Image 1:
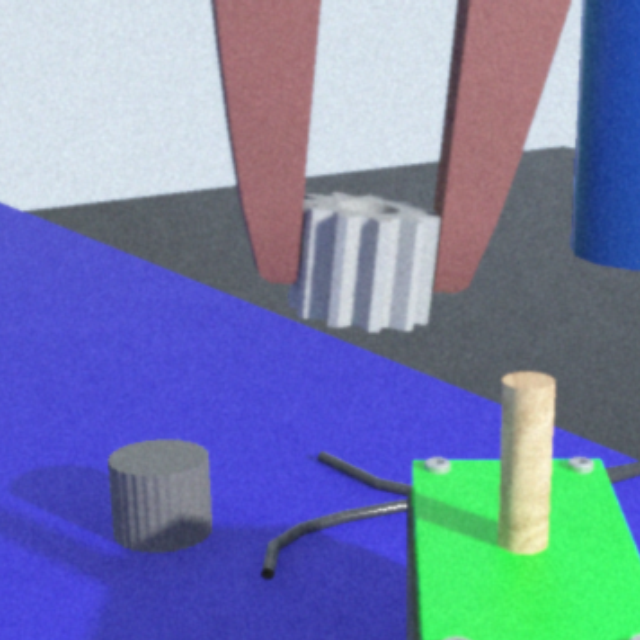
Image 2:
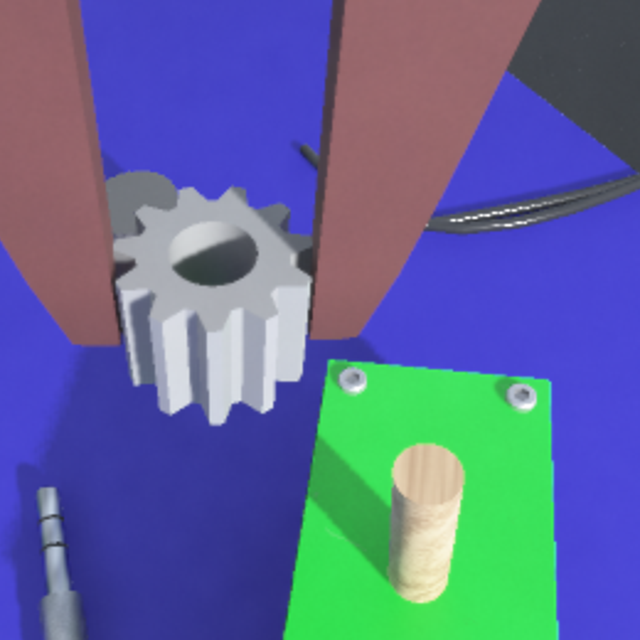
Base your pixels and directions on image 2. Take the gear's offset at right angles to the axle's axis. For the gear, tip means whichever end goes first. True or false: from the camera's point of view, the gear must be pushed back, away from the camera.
False
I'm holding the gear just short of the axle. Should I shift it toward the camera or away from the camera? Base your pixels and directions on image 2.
I should shift it toward the camera.
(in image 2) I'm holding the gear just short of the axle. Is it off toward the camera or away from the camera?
It's off away from the camera.
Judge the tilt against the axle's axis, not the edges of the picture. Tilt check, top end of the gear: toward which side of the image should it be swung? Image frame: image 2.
Left
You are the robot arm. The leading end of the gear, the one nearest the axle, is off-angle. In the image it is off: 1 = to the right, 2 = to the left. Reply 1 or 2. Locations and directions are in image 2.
2
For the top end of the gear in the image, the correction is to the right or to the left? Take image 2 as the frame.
left
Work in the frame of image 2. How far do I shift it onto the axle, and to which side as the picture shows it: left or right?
30 mm to the right
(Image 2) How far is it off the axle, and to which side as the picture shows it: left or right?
30 mm to the left
